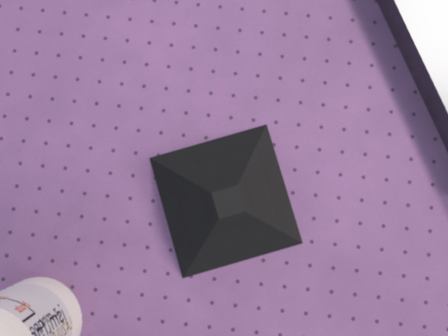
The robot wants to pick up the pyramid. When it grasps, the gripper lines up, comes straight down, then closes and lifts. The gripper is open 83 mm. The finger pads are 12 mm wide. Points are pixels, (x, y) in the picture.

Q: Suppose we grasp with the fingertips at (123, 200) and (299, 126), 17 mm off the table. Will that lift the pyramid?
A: No.
